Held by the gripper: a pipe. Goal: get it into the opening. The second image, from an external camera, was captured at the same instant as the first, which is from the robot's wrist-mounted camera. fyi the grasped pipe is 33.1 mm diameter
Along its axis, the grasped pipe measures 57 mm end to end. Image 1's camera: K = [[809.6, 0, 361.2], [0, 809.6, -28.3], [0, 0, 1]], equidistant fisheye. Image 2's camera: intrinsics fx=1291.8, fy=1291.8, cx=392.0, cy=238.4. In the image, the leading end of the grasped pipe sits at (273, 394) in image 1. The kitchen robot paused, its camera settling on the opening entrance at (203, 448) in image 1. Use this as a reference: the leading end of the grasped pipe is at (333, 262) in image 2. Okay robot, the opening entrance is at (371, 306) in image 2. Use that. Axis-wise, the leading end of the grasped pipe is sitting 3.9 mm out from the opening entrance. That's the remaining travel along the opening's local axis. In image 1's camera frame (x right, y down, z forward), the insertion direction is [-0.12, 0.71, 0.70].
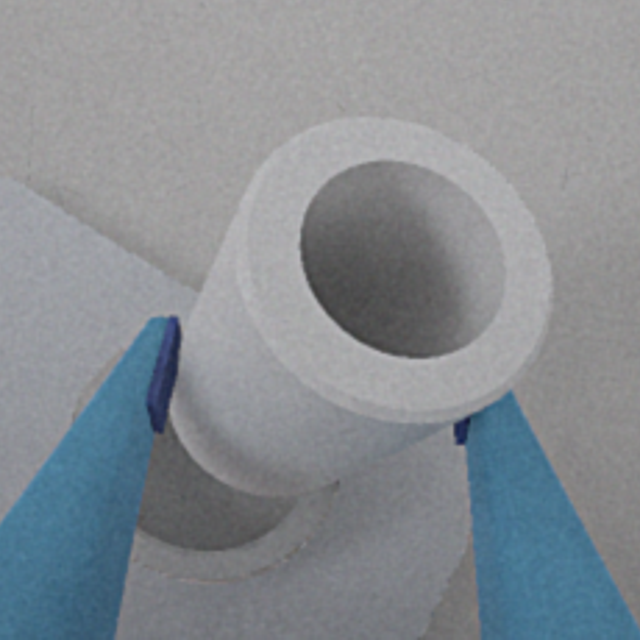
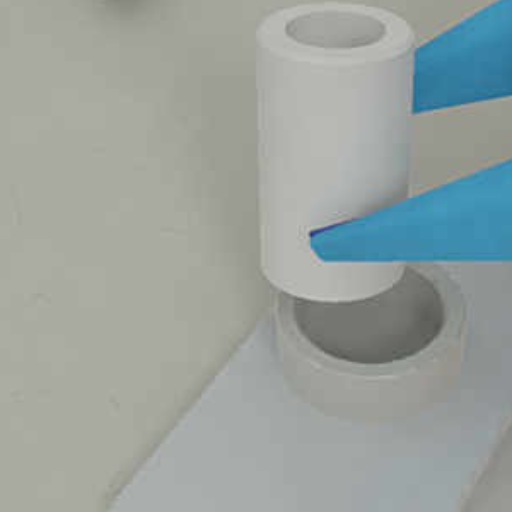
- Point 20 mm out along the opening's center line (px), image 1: (196, 419)
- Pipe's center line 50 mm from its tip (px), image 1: (382, 281)
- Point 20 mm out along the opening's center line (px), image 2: (371, 240)
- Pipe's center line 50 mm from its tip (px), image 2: (335, 60)
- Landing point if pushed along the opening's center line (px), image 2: (333, 274)
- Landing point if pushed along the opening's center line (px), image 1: (272, 400)
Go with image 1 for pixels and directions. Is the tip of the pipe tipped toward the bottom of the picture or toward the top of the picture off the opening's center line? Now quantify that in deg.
Up, 0.8°
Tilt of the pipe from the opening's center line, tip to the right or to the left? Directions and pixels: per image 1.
Left
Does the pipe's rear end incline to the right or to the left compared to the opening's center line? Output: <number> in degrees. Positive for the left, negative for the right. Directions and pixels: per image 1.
-11.2
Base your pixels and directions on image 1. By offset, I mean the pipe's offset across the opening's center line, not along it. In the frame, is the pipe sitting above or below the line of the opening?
Above
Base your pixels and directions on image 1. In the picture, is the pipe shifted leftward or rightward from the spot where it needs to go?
It's shifted rightward.
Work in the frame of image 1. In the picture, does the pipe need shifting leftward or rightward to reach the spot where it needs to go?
It needs shifting leftward.
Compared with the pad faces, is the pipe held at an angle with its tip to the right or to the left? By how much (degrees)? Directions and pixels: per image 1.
Left, 17.5°
